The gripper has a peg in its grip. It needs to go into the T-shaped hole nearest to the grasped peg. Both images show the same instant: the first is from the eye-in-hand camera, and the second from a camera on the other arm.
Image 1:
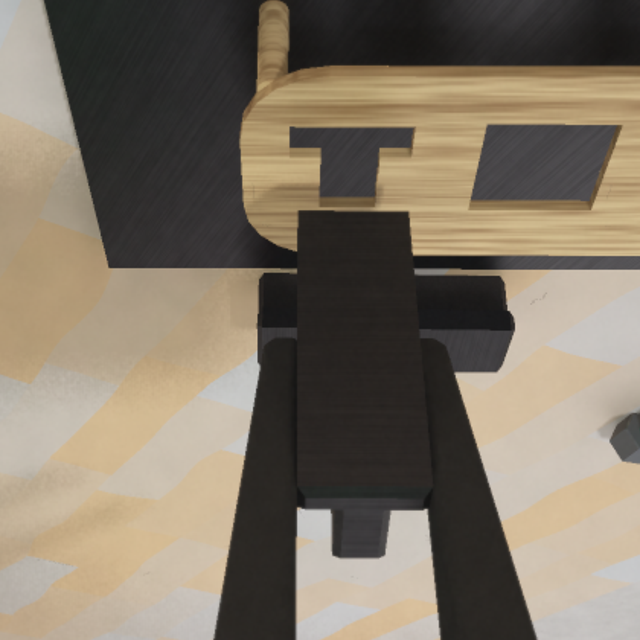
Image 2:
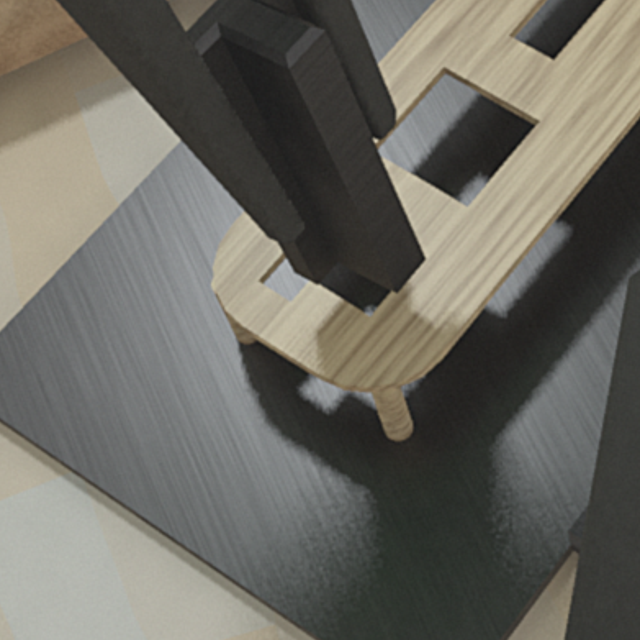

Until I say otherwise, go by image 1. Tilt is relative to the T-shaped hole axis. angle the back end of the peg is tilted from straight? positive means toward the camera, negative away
+9°

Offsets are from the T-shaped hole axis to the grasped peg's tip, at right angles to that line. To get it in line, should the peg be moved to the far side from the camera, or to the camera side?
To the camera side, 8 mm.

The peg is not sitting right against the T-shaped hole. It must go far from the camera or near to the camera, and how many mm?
Near to the camera, by 8 mm.

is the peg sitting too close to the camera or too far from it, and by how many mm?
too far from the camera, 8 mm
